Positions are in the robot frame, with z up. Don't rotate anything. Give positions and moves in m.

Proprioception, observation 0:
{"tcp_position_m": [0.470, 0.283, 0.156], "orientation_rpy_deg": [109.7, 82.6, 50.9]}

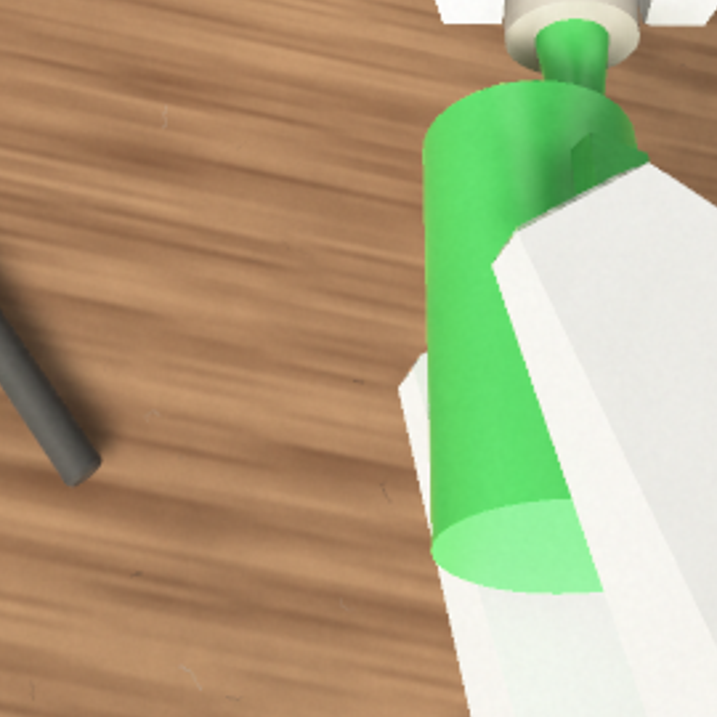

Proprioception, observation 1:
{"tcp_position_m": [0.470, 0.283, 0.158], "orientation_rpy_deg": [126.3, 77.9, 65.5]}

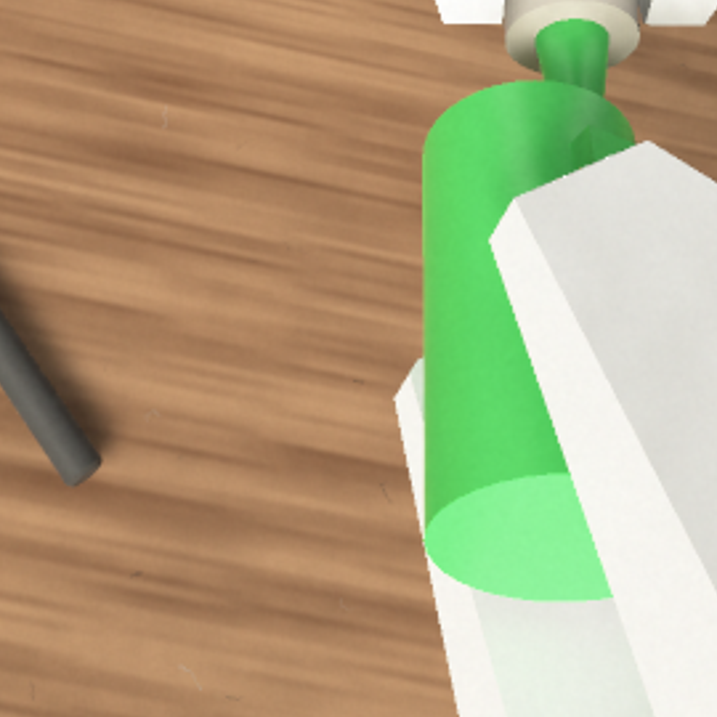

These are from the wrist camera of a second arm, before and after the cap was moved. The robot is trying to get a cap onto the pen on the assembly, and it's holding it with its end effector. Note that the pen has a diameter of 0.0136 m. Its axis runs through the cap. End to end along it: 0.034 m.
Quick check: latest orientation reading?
[126.3, 77.9, 65.5]

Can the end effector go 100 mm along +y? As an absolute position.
[0.470, 0.383, 0.158]
